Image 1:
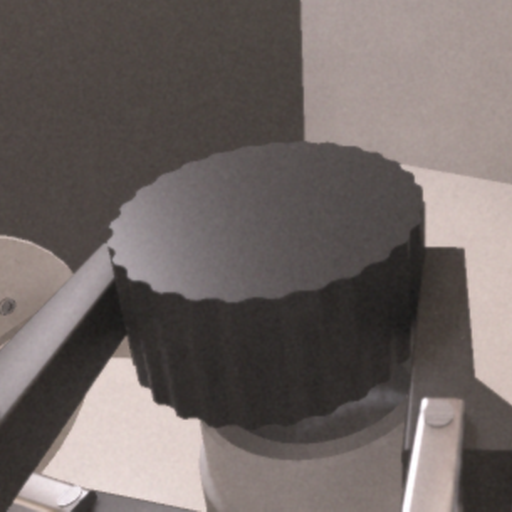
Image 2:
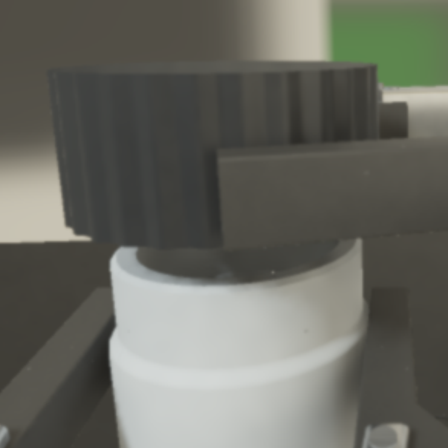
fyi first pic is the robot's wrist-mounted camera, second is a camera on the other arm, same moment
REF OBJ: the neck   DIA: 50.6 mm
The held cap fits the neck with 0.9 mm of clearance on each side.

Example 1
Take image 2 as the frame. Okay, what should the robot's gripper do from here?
Shift the held cap 1.4 mm to the right and 7.1 mm away from the viewer. Then slide it straight on.
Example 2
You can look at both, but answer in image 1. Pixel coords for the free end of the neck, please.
(322, 362)
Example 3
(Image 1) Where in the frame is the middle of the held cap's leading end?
(286, 316)
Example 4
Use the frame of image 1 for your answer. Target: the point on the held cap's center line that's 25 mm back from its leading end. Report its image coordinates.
(275, 211)
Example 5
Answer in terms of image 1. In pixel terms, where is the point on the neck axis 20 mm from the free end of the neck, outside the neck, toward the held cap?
(314, 284)
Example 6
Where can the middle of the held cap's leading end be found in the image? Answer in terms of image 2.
(232, 201)
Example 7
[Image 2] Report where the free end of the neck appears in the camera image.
(242, 241)
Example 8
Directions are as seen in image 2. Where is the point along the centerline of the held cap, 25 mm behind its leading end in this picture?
(224, 73)
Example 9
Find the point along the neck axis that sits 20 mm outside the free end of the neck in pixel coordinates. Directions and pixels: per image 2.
(236, 148)
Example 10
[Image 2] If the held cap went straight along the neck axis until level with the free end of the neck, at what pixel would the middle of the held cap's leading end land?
(235, 253)
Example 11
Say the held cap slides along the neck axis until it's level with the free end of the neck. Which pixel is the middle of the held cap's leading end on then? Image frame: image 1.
(291, 356)
